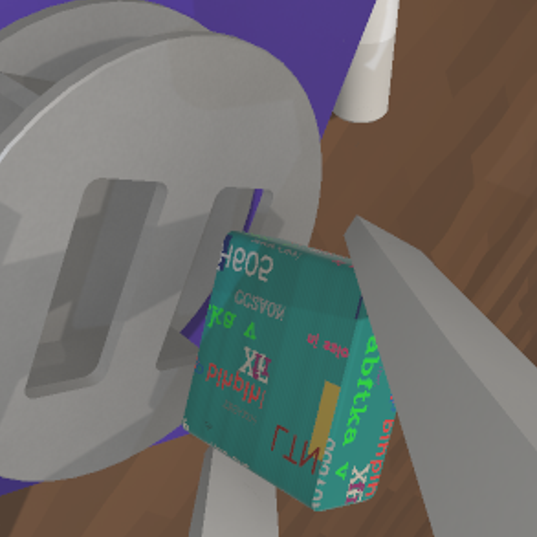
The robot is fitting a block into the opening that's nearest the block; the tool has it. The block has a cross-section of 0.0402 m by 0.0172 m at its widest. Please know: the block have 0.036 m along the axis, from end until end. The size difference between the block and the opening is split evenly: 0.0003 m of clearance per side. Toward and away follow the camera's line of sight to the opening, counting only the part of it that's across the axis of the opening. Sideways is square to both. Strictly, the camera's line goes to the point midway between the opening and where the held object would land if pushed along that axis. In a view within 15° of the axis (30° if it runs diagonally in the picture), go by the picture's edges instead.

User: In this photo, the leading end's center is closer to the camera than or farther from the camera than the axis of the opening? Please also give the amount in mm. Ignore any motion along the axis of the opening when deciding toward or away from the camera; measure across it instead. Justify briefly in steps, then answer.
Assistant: Leading end at (232, 331), opening at (215, 280)
Gap along the axis ≈ 8.4 mm
Pushed straight in, it lands at (204, 311)
Its miss has a component of 8.9 px farther from the camera
Scale that way ≈ 2.7 px/mm
Offset = 8.9 / 2.7 = 3.3 mm
Answer: farther, 3.3 mm
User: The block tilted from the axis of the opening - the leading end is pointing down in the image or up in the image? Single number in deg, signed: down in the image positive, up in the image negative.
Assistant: 9
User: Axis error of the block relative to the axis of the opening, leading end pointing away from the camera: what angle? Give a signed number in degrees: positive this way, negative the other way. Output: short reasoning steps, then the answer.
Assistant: If it were straight, the block would be seen about 60° from end-on
It's seen about 46° from end-on
Its tail end leans 60 - 46 = 14° closer to the camera, so its leading end points farther from the camera
Answer: 14
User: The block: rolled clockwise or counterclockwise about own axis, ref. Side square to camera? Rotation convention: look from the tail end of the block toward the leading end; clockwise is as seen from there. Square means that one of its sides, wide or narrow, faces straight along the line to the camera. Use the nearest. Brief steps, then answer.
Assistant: Across its leading end, its midline runs from (211, 423) to (254, 237)
Square to the camera, that would run from (193, 421) to (271, 244)
So it's rolled about 15° counterclockwise
Answer: counterclockwise
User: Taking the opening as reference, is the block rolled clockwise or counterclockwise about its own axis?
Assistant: clockwise
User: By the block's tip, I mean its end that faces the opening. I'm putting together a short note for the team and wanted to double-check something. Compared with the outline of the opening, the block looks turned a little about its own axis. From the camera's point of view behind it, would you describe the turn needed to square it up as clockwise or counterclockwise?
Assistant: Counterclockwise
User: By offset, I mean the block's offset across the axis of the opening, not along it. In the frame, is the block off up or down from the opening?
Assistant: down
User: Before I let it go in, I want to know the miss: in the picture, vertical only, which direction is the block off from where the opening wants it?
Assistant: Down
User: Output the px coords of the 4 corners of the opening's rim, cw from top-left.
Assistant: (219, 186), (276, 190), (211, 360), (152, 372)
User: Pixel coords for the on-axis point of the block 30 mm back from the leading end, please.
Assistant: (347, 382)
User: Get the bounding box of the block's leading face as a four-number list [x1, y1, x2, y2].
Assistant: [181, 232, 281, 426]
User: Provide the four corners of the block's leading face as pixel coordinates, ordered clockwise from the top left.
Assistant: (225, 232), (281, 242), (238, 421), (181, 426)
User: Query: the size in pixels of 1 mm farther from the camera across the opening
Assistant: 2.8
